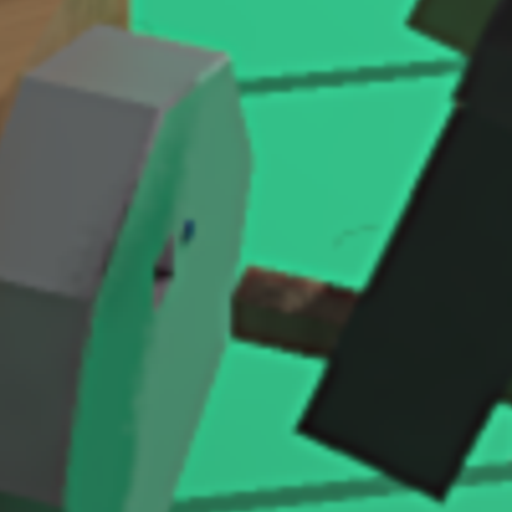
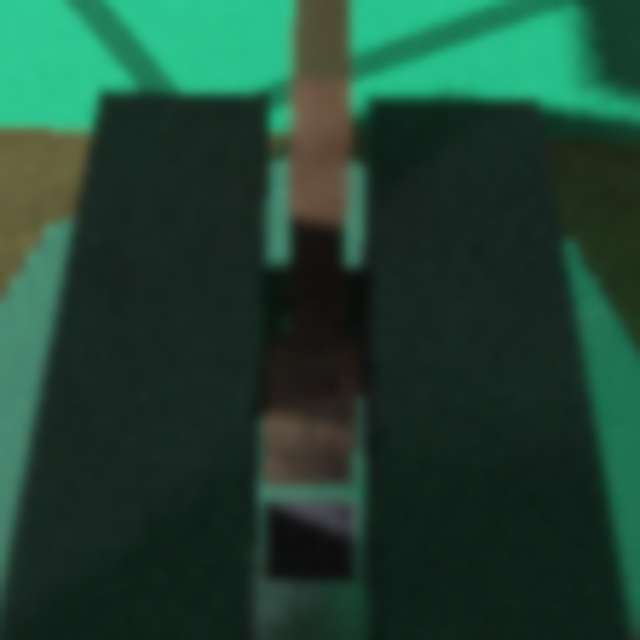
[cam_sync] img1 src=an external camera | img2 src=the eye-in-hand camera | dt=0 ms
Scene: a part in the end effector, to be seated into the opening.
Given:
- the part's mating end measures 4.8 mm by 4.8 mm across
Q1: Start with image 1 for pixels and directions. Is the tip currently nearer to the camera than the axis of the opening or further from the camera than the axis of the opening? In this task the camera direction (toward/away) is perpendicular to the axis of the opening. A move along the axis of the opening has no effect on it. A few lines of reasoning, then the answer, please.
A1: Image 1: tip at (238, 301), opening at (164, 271)
Image 2: tip at (310, 451), opening at (309, 540)
Let g be the gap along the axis, d the offset away from image 1's camera, and s the offset downward in image 1
s ≈ 1.0 mm
In image 1 it looks 6.6 mm out along the axis: 0.97 g + 0.26 d = 6.6
In image 2 it looks -0.1 mm across the axis (right is positive): -0.73 d + 0.68 s = -0.1
Solving: g = 6.5 mm, d = 1.1 mm
Final answer: Further

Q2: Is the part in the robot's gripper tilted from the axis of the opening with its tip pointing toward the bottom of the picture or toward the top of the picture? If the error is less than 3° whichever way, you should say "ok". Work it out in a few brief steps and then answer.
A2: Tip at (238, 301)
10 mm back along its center line: (352, 328)
If it were straight, that would be at (352, 329)
The difference has a component of 1.0 px toward the top of the picture
At about 12.15 px/mm, that's 1.0 / 12.15 = 0.1 mm
Its tail end leans asin(0.1 / 10) = 1° that way, so its tip points toward the bottom of the picture
Final answer: ok
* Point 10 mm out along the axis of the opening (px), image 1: (278, 299)
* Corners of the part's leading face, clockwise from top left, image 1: (247, 262), (247, 305), (229, 341), (228, 298)
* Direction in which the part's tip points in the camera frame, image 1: [-0.94, -0.24, 0.24]
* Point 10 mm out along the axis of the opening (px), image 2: (312, 437)
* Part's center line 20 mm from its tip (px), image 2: (317, 217)
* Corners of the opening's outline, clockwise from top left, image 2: (263, 498), (357, 500), (357, 583), (261, 581)
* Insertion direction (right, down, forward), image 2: [-0.01, 0.72, 0.69]
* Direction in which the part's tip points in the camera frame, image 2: [-0.01, 0.71, 0.70]
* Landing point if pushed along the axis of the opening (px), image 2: (308, 517)
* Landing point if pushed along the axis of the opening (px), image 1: (164, 284)
